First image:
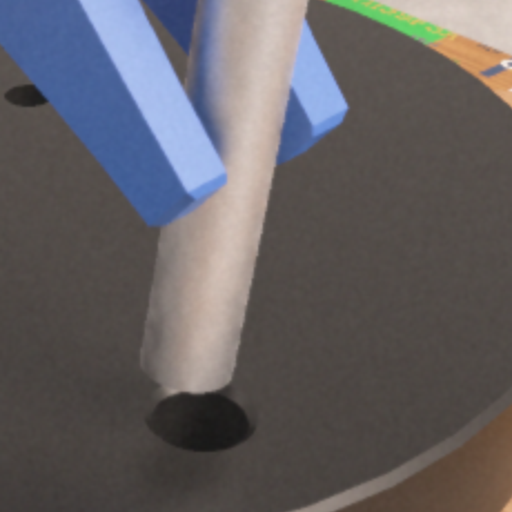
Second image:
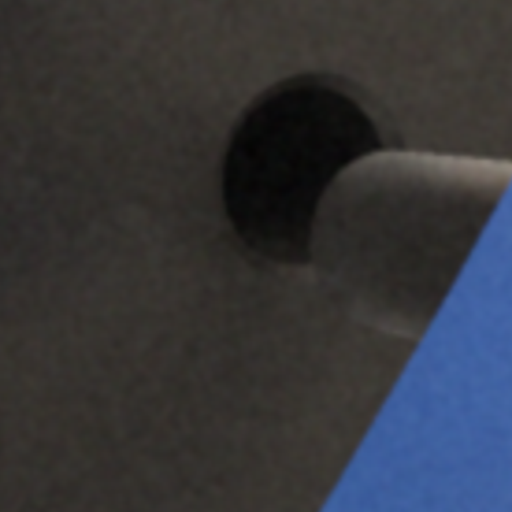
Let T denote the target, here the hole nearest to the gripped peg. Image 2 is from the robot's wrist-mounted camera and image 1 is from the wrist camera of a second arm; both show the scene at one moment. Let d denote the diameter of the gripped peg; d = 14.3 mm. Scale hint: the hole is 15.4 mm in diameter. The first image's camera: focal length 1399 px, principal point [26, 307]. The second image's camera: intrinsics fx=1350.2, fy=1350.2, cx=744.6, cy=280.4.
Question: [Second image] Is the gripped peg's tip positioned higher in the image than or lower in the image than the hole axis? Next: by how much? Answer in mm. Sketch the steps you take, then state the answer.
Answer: Tip at [393, 240], hole at [316, 179]
Gap along the axis ≈ 10.4 mm
Pushed straight in, it lands at [321, 215]
Its miss has a component of 31.8 px down in the image
Scale that way ≈ 11.83 px/mm
Offset = 31.8 / 11.83 = 2.7 mm
So: 2.7 mm lower
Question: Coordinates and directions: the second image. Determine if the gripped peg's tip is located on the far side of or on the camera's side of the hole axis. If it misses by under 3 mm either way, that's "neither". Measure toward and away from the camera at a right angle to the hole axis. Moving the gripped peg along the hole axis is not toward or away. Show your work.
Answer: The second image: tip at [393, 240], hole at [316, 179]
The first image: tip at [186, 366], hole at [200, 414]
Let g be the gap along the axis, d the offset away from the second image's camera, and s the offset downward in the second image
s ≈ 2.7 mm
In the second image it looks 7.0 mm out along the axis: 0.55 g + 0.84 d - 0.02 s = 7.0
In the first image it looks 7.1 mm out along the axis: 0.77 g - 0.63 d + 0.03 s = 7.1
Solving: g = 10.4 mm, d = 1.6 mm
So: neither
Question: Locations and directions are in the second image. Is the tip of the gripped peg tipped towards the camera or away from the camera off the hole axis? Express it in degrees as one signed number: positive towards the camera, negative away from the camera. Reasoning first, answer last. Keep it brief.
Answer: If it were straight, the gripped peg would be seen about 37° from end-on
It's seen about 31° from end-on
Its back end leans 37 - 31 = 6° towards the camera, so its tip points away from the camera
So: -6
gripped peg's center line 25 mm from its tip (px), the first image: [212, 221]
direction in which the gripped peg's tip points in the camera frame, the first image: [-0.09, 0.86, 0.50]
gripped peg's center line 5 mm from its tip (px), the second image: [426, 246]
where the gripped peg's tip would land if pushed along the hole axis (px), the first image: [182, 418]
